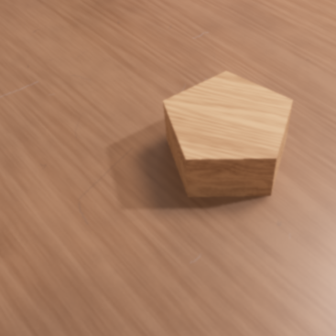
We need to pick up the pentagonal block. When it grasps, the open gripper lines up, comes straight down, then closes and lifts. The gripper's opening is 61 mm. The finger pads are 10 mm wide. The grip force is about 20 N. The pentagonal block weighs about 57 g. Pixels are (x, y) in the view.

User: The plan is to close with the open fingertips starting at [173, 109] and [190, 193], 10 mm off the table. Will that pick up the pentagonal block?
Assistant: Yes
